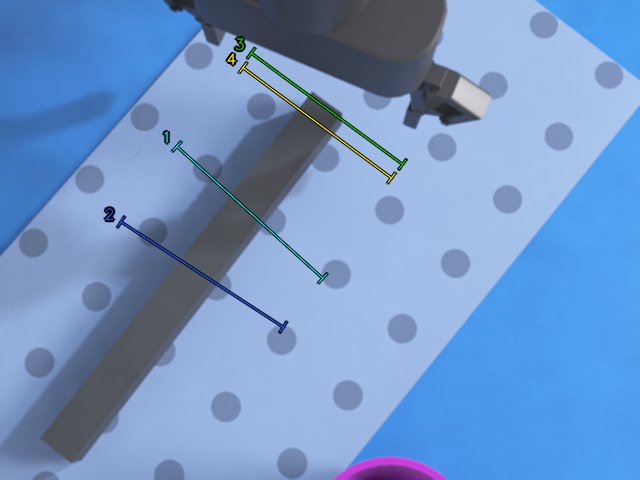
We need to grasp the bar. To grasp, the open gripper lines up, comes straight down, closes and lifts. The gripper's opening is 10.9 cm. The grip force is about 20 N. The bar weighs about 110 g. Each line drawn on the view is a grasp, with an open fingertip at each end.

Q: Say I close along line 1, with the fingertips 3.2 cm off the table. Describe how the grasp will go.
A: The fingers miss it, and close on air.

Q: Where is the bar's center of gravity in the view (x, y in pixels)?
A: (197, 274)
